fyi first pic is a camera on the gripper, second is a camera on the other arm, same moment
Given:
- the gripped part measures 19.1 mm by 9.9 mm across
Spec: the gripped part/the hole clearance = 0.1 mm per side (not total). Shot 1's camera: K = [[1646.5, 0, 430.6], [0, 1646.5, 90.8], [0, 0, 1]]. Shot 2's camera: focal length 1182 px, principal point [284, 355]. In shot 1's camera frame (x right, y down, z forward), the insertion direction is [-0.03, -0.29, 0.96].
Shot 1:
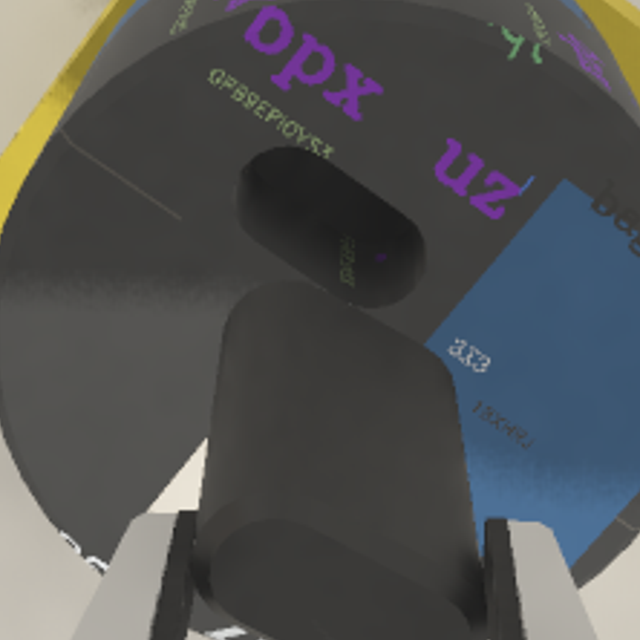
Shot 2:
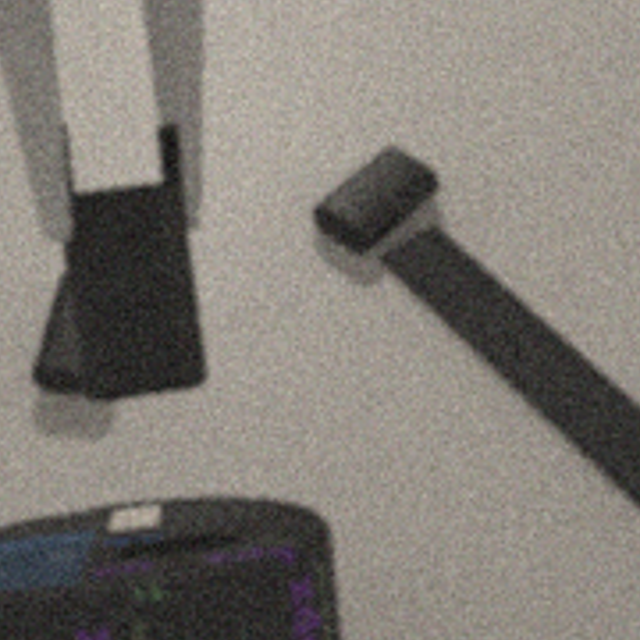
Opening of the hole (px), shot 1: [330, 228]
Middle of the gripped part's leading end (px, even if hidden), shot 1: [340, 361]
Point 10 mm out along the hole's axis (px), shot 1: [327, 273]
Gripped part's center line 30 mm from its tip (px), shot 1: [342, 598]
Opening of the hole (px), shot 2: [177, 545]
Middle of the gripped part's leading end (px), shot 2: [147, 393]
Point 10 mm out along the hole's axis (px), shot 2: [170, 481]
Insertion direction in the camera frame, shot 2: [0.10, 0.99, 0.07]
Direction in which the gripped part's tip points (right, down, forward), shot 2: [0.13, 0.99, 0.07]
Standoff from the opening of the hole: 23.6 mm
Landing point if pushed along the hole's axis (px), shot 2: [164, 546]
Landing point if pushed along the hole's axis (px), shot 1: [345, 243]
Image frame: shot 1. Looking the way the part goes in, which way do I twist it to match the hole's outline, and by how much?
Clockwise, 5°
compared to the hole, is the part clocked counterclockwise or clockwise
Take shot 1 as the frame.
counterclockwise
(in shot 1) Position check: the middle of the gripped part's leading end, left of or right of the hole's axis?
Right
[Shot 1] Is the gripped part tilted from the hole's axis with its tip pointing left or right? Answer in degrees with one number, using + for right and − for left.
-1
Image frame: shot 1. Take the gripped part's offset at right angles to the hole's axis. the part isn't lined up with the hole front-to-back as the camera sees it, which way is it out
back, away from the camera
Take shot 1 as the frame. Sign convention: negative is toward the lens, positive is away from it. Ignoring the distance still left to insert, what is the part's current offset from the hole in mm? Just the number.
1.4
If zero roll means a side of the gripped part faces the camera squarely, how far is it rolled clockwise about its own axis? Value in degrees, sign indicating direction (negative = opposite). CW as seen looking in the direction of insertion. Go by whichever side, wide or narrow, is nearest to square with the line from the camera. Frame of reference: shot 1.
32
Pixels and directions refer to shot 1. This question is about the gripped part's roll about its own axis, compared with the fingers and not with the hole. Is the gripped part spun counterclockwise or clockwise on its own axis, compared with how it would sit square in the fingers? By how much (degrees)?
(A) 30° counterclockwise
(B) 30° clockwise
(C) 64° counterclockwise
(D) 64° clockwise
B
